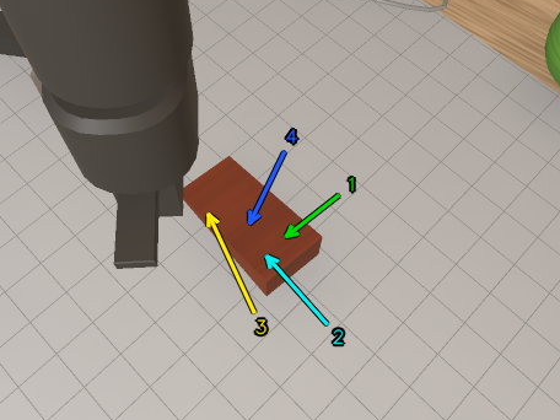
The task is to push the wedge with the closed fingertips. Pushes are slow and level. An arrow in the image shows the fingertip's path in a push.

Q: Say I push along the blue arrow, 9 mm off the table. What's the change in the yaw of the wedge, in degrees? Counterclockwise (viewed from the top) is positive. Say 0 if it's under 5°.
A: 35
